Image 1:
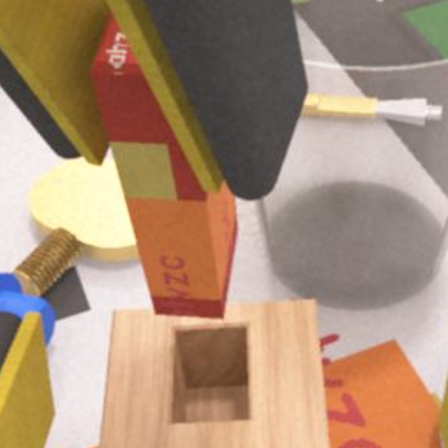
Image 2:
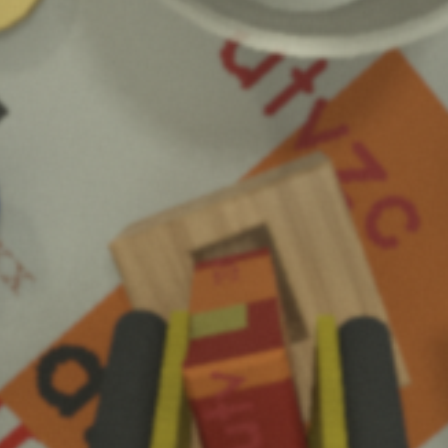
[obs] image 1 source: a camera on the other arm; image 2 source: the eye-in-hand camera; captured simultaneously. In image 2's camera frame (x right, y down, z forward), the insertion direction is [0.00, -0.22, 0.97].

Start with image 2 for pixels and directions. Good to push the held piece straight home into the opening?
Not yet. Swing the held piece's back end 5 degrees up in the image, pivoting on its tip. Twist it 8 degrees counterclockwise, as seen from its back end. Shift the held piece 2.2 mm down in the image. Then slide it straight in.

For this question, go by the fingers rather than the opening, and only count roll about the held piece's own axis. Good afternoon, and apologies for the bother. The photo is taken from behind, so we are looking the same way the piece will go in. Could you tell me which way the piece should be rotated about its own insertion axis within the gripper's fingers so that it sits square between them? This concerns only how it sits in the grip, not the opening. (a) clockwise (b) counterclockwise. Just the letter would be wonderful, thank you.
a

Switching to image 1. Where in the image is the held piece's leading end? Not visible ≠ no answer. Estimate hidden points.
(198, 273)

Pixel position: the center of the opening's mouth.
(210, 371)

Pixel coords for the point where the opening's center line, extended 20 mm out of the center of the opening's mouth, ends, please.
(199, 304)

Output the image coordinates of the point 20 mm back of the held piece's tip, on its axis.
(184, 193)

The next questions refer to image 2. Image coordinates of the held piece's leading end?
(245, 312)

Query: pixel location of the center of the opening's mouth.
(250, 296)

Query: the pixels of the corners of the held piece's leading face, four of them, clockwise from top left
(201, 265), (264, 252), (287, 357), (227, 370)

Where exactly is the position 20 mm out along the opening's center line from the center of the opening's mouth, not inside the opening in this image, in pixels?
(248, 319)

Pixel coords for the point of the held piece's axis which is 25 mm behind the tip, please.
(247, 364)

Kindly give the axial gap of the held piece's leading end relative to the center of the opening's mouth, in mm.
25.5

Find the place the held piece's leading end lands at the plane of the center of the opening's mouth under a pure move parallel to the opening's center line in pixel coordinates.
(247, 284)

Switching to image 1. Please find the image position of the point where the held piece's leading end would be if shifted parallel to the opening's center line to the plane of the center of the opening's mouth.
(212, 361)
